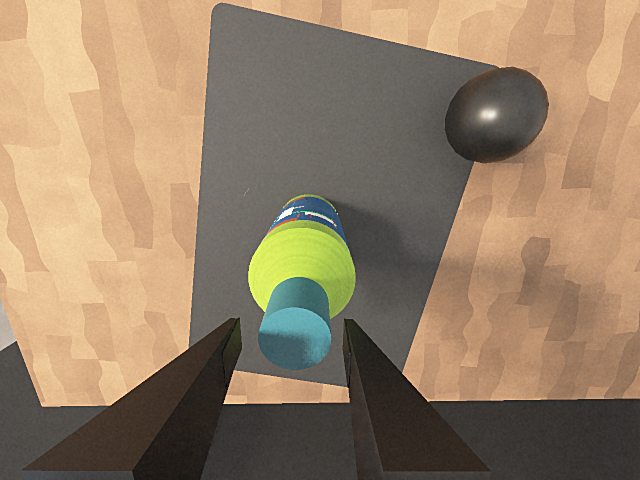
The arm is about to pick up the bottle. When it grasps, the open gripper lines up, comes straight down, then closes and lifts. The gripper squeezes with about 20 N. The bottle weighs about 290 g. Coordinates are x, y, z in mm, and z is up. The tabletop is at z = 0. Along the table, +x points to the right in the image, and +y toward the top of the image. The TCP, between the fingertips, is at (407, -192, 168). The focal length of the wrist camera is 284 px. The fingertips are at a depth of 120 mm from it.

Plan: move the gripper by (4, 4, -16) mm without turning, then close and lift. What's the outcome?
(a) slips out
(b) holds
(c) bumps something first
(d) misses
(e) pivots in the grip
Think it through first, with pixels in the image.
Open fingertips: (257, 305) and (348, 306)
Their height above the table: 152 mm
Way in: clear.
The fingers overlap it by 27 mm from their tips.
Width at the pads: 27 mm
Once gripped, the pads press on it head-on.
Weight: about 290 g
Center of mass: (305, 249), 1 mm horizontally from the middle of where it's gripped
The pads can hold that.
Answer: b

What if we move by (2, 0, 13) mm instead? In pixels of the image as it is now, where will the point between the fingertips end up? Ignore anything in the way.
(294, 354)

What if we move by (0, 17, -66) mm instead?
(300, 246)

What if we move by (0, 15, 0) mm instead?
(291, 302)

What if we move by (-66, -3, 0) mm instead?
(135, 340)

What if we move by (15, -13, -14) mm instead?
(326, 337)

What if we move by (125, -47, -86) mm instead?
(467, 316)

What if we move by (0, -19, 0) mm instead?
(293, 370)

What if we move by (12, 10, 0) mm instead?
(320, 311)
